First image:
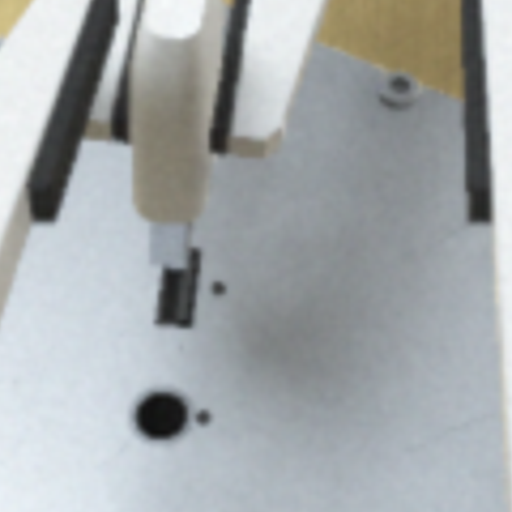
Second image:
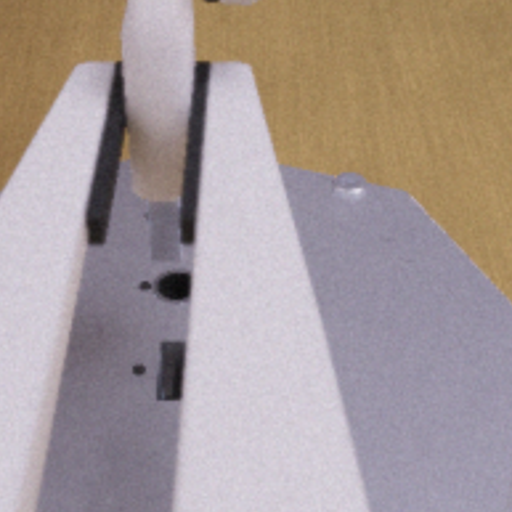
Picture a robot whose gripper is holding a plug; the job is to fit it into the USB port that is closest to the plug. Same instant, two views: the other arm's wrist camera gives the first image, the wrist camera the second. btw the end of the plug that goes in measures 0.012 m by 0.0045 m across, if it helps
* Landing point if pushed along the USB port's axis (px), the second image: [174, 346]
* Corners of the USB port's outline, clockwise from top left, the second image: [159, 341], [192, 340], [190, 400], [155, 401]
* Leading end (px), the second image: [169, 235]
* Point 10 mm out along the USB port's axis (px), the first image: [179, 245]
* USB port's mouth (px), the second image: [174, 369]
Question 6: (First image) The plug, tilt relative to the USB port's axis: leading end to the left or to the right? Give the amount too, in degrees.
0.0°
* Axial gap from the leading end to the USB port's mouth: 21.8 mm
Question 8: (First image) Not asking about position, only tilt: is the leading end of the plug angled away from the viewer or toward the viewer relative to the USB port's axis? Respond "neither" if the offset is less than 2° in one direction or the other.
neither
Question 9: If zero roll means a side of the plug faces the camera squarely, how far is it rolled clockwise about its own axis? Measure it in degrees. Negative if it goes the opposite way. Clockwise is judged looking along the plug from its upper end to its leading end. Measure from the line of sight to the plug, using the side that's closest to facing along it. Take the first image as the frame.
8.4
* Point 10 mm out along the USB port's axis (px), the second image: [171, 320]
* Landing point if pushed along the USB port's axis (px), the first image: [175, 318]
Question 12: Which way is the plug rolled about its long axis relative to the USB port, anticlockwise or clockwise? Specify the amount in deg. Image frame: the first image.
Clockwise, 2.2°
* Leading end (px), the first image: [175, 227]
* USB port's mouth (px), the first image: [178, 286]
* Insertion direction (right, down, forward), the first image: [-0.12, 0.67, 0.74]
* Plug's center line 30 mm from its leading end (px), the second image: [159, 58]
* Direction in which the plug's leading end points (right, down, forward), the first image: [-0.12, 0.67, 0.74]
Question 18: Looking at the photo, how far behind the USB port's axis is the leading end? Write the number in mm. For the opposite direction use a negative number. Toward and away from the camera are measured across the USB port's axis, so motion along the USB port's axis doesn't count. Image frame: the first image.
-5.0
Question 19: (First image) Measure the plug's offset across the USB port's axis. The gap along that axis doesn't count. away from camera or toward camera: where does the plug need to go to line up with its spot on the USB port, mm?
away from camera, 5.0 mm
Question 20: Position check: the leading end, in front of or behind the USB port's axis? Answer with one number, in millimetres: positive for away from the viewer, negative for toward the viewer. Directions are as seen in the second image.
5.0
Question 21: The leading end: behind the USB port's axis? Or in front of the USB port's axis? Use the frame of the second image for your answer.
Behind
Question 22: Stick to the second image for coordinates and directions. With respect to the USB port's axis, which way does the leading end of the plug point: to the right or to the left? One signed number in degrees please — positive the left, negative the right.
0.0
